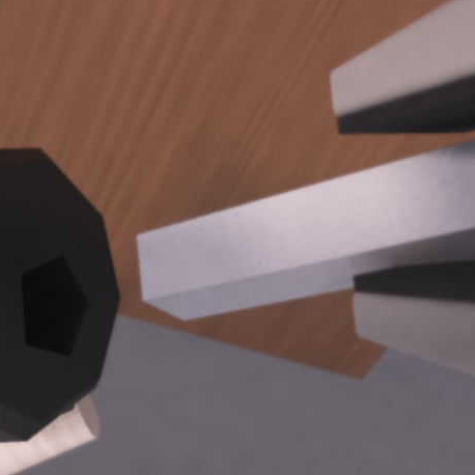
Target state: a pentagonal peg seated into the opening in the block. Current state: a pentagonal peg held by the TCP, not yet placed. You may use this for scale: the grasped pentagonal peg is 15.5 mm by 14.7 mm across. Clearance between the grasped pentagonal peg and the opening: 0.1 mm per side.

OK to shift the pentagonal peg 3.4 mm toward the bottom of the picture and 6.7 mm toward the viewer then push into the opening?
Not yet. Swing the pentagonal peg's tail end 5° toward the bottom of the picture and 10° away from the viewer, pivoting on its tip. Turn it 5° anticlockwise, as seen from its tail end. Then make that move, and slide it straight in.
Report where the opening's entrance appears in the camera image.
[55, 306]
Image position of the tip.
[168, 270]
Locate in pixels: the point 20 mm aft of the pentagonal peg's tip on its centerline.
[283, 242]
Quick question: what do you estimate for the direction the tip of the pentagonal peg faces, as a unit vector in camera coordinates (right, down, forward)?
[-0.89, 0.22, 0.40]
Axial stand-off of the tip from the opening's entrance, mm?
15.5 mm
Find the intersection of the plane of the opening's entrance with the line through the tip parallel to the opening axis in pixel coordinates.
[81, 281]
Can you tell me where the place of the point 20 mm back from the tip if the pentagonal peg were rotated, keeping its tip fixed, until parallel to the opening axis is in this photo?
[293, 255]
